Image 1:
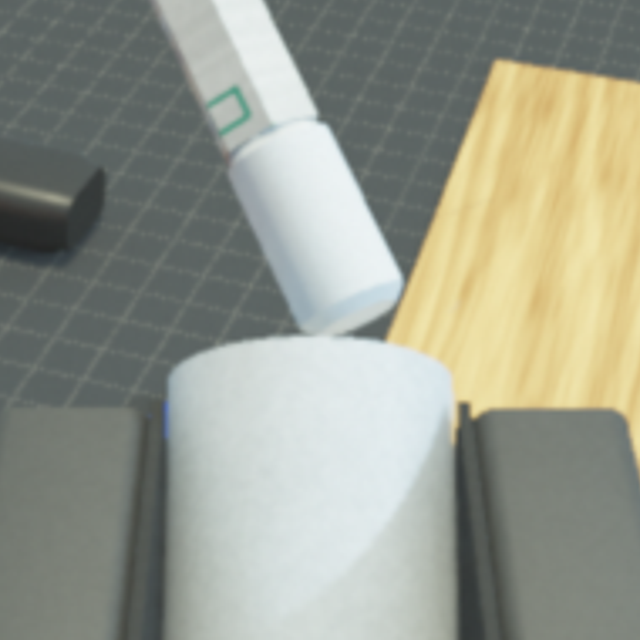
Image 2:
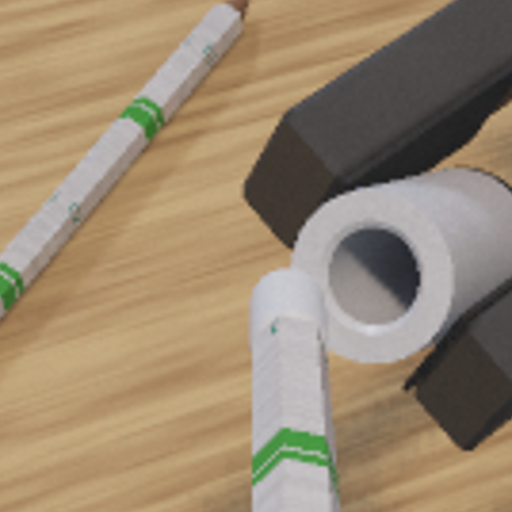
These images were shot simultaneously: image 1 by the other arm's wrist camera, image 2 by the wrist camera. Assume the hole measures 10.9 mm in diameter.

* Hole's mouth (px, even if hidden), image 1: x=310, y=384
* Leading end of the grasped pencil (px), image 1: x=357, y=318
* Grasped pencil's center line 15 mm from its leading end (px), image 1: x=270, y=137
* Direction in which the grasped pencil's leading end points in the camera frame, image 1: [0.42, 0.87, -0.26]
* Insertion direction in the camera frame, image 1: [0.00, 0.91, -0.42]
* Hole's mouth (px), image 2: x=371, y=277
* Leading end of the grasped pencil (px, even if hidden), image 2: x=287, y=300
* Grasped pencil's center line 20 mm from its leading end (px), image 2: x=290, y=369
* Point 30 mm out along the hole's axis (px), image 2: x=266, y=313
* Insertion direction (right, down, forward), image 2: [0.36, -0.25, 0.90]
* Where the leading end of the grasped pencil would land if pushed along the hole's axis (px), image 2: x=311, y=292
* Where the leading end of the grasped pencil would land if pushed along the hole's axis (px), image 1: x=358, y=413

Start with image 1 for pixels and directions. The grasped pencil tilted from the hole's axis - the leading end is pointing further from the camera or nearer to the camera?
Further

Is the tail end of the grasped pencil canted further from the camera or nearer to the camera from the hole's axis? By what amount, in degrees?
9° nearer

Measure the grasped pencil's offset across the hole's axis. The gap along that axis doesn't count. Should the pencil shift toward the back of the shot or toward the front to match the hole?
Toward the front

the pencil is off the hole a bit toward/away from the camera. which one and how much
away, 6.6 mm

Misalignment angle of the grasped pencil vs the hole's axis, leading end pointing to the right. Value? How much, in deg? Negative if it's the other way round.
25

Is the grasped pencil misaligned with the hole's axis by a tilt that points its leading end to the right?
Yes
